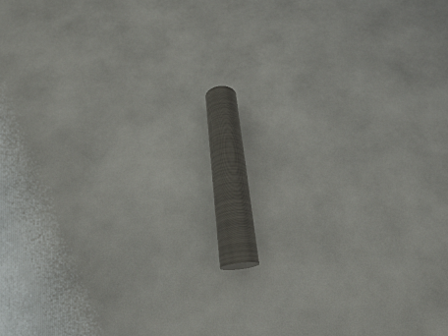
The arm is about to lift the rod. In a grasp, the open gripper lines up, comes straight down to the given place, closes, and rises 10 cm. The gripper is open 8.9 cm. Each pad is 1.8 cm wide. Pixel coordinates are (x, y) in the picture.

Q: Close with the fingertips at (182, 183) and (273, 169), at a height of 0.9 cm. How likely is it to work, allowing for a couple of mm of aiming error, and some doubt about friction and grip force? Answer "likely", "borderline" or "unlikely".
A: likely
